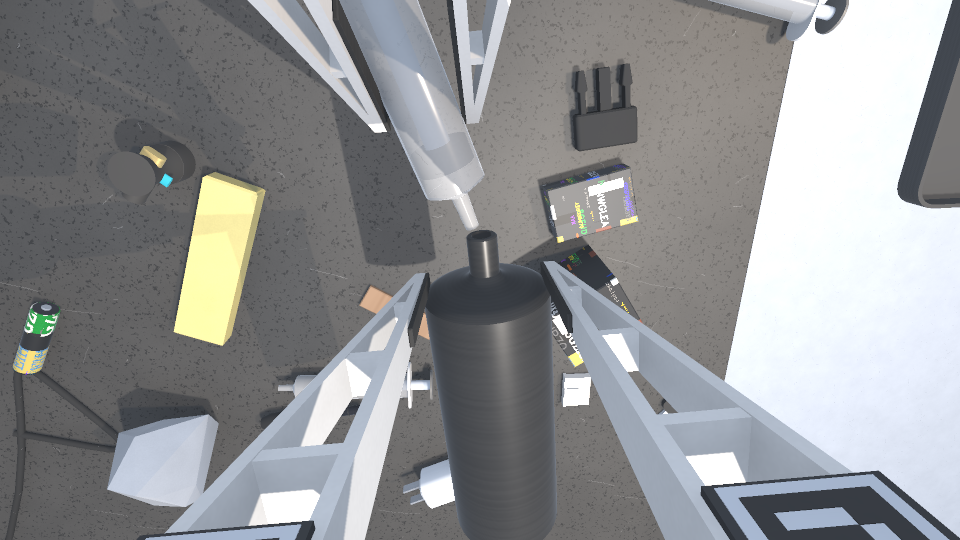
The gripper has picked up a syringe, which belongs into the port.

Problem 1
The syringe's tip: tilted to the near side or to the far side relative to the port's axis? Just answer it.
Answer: far side
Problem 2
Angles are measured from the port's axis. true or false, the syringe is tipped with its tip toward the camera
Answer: false
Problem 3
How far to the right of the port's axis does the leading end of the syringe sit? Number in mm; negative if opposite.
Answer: -2.3
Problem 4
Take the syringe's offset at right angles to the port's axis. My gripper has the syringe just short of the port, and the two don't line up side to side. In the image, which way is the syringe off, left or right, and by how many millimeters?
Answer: Left, 2.3 mm
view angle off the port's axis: 69 degrees
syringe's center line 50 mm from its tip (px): x=394, y=40
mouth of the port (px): x=481, y=234
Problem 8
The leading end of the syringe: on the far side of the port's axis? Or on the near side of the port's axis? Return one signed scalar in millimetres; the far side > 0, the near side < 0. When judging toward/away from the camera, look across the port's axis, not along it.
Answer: +3.6
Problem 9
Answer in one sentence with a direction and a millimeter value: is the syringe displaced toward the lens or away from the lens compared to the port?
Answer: It is displaced 3.6 mm away from the lens.
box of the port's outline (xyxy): [470, 231, 492, 238]
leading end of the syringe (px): x=472, y=226
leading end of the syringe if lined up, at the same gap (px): x=481, y=230
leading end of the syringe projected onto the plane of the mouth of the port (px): x=472, y=231
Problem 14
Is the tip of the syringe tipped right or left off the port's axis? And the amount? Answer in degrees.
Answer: right, 16 degrees
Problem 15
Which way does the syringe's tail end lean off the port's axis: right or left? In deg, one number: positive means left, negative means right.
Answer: +16
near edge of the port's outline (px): x=481, y=238
